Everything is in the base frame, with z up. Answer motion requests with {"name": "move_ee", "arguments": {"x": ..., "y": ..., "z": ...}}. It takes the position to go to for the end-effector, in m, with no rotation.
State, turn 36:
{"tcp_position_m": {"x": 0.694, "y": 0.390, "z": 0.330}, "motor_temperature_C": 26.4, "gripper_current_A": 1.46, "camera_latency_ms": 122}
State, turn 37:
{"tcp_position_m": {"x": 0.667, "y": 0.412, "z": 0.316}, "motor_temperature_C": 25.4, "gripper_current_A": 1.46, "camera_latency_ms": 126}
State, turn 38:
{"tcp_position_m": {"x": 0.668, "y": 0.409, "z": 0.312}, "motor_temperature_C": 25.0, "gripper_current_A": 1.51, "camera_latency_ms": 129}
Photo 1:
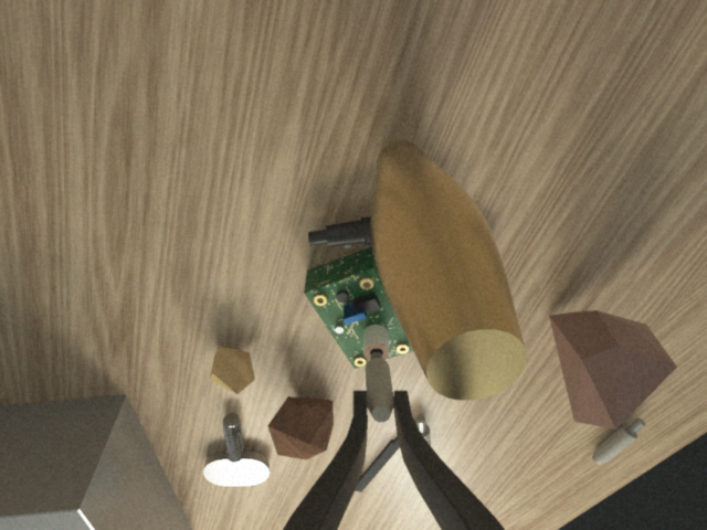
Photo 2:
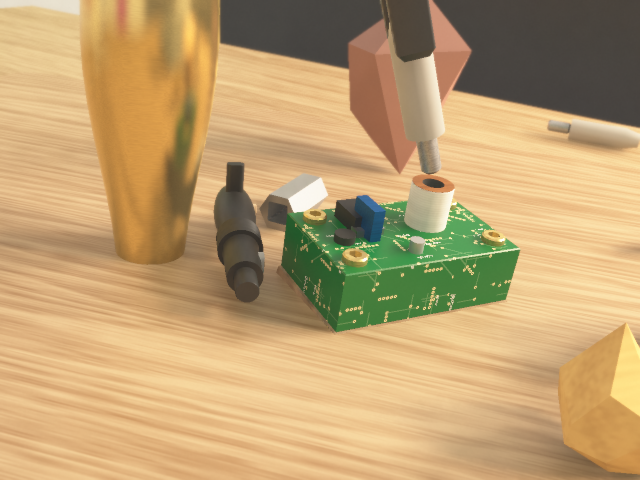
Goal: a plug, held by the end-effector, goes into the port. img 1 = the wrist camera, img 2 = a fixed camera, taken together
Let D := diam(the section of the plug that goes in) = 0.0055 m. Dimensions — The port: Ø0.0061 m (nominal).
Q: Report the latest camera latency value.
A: 129 ms

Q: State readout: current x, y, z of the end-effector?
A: {"x": 0.668, "y": 0.409, "z": 0.312}
